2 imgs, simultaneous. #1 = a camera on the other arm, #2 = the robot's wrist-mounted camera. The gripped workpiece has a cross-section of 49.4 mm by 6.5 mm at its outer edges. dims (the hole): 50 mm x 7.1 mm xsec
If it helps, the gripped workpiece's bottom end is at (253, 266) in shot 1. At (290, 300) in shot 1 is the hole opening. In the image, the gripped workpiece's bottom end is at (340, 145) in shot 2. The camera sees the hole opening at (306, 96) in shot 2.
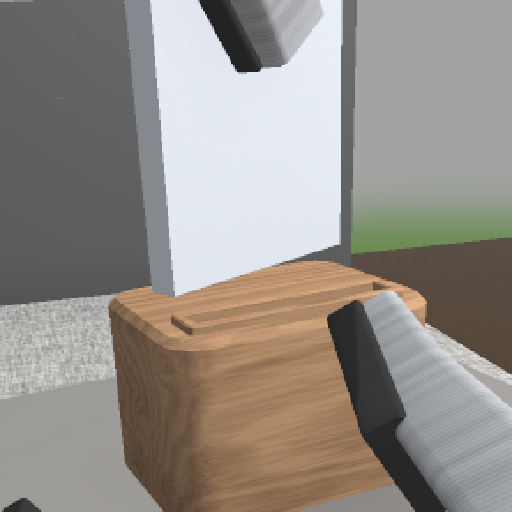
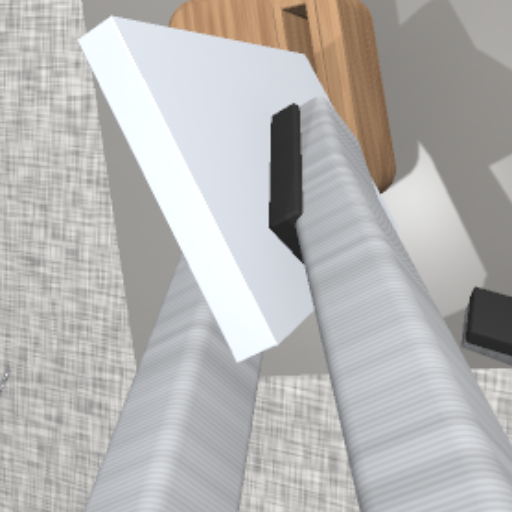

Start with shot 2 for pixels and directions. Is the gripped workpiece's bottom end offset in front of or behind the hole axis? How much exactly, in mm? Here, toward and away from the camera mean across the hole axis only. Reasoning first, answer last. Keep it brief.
Shot 2: tip at (340, 145), hole at (306, 96)
Shot 1: tip at (253, 266), hole at (290, 300)
Let g be the gap along the axis, d the offset away from shot 2's camera, and s the offset downward in shot 2
s ≈ 13.2 mm
In shot 2 it looks -9.1 mm out along the axis: 0.31 g + 0.94 d - 0.11 s = -9.1
In shot 1 it looks 7.1 mm out along the axis: 0.96 g + 0.25 d - 0.1 s = 7.1
Solving: g = 11.9 mm, d = -12.1 mm
So: 12.1 mm in front
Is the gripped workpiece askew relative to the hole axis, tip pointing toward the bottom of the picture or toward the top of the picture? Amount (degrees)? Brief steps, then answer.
Tip at (340, 145)
50 mm back along its center line: (269, 163)
If it were straight, that would be at (267, 159)
The difference has a component of 3.9 px toward the bottom of the picture
At about 5.44 px/mm, that's 3.9 / 5.44 = 0.7 mm
Its back end leans asin(0.7 / 50) = 1° that way, so its tip points toward the top of the picture
So: 1° up
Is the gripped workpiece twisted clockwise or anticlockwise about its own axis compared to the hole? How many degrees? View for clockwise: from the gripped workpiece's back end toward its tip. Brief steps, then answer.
Across its tip, its midline runs from (294, 60) to (387, 234)
Matched to the hole, that would run from (324, 48) to (355, 243)
So it's rolled about 20° anticlockwise
So: 20° anticlockwise
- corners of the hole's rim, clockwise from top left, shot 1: (184, 314), (372, 281), (390, 287), (196, 322)
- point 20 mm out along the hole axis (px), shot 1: (289, 211)
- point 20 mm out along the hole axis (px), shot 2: (281, 95)
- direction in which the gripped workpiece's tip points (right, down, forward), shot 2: [0.34, -0.05, 0.94]
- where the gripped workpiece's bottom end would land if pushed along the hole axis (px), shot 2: (352, 143)
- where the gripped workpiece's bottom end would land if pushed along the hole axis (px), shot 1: (254, 322)
